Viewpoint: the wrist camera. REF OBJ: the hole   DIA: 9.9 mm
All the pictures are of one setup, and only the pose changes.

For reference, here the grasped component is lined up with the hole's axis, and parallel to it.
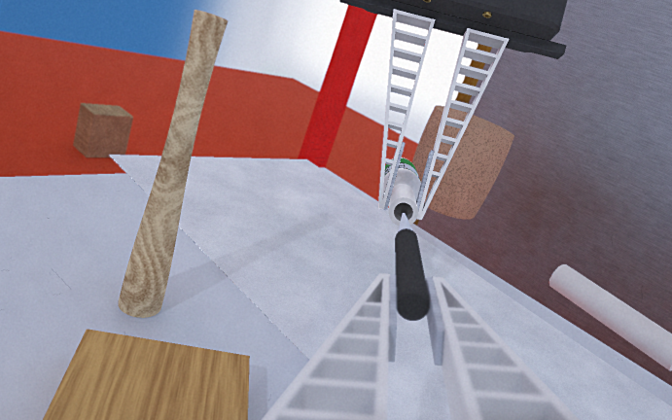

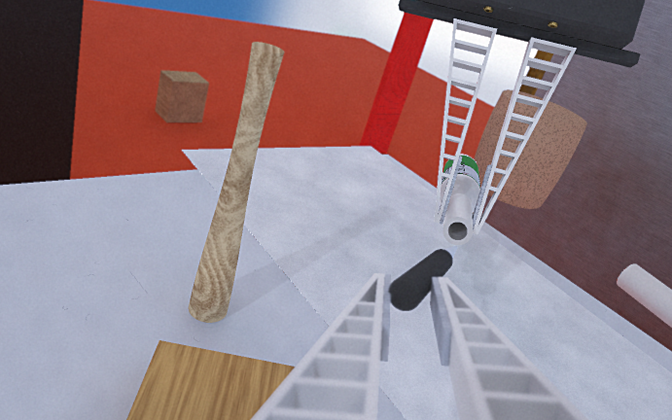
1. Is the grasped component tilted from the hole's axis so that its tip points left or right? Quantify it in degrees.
right, 6°

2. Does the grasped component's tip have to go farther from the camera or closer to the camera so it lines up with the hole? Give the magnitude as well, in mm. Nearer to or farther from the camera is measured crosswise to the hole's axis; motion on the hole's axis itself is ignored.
closer, 4.8 mm

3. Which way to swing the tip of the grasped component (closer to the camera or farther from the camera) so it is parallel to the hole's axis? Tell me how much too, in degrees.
closer, 12°

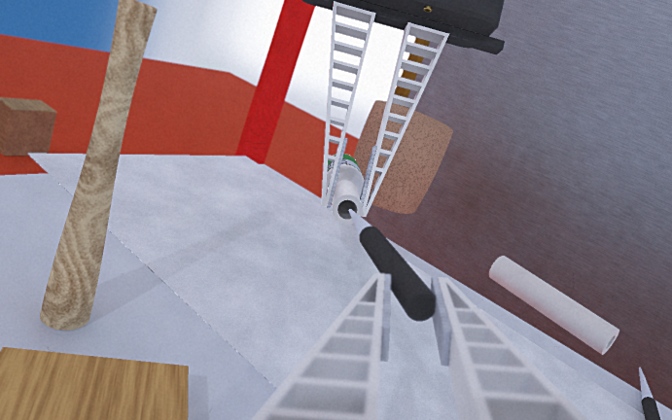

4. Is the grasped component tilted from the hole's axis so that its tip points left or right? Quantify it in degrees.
left, 7°

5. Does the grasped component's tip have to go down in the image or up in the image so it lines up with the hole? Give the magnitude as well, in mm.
up, 0.1 mm

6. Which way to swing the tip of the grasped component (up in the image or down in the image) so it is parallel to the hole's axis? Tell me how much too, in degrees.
down, 1°

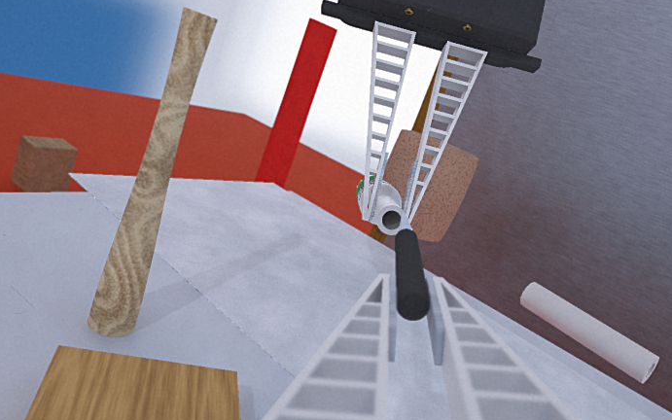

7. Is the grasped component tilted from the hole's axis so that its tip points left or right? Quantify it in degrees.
right, 5°

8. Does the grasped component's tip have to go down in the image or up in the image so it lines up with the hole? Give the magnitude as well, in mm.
down, 3.1 mm

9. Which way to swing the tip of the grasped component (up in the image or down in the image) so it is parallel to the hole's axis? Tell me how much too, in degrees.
down, 4°

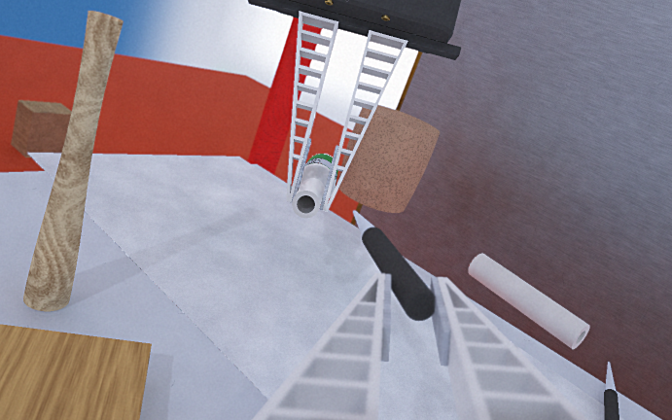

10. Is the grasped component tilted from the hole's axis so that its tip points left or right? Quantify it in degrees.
left, 8°

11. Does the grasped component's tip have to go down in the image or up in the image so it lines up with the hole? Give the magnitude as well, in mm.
down, 0.2 mm

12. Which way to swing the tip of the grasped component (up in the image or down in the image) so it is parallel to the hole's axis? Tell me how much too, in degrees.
0°

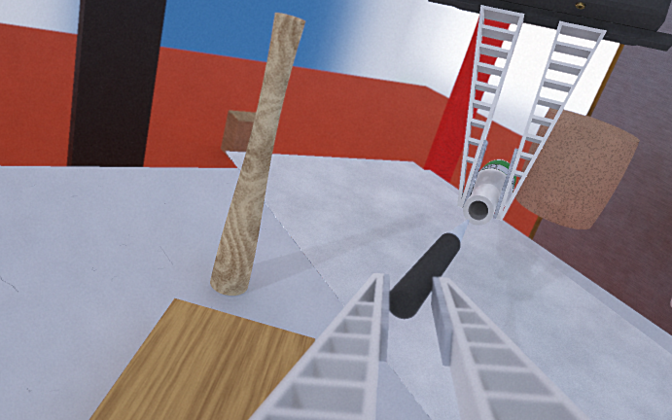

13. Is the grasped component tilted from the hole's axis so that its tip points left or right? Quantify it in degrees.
right, 1°

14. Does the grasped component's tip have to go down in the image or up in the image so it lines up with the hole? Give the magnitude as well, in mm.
up, 4.0 mm

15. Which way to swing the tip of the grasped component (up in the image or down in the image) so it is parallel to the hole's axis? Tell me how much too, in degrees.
0°

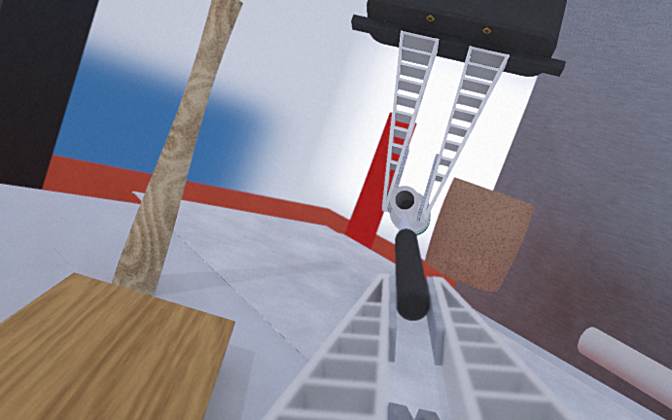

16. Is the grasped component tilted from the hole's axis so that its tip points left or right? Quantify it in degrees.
left, 3°

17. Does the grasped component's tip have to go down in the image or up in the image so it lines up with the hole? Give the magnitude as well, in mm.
up, 7.5 mm

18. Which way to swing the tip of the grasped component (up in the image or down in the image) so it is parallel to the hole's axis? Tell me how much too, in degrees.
down, 15°

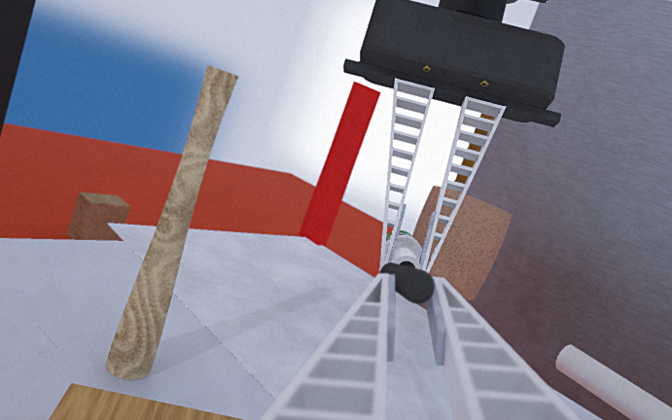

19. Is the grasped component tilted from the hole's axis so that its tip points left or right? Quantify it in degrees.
left, 5°

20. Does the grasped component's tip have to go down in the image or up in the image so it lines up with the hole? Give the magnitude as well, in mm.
down, 0.8 mm

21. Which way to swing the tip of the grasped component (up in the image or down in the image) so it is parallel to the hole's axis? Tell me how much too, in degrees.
up, 4°
